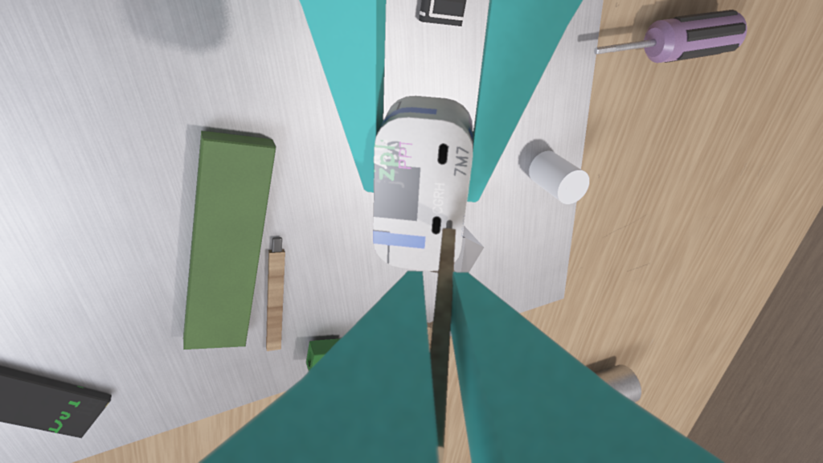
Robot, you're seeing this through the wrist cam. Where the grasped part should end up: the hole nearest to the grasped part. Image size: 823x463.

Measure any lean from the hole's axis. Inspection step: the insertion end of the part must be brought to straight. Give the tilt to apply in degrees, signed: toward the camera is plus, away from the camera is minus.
2°
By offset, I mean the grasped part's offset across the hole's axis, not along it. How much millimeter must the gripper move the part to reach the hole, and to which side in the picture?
3.1 mm to the left
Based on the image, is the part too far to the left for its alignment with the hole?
No
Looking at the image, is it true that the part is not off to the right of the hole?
No
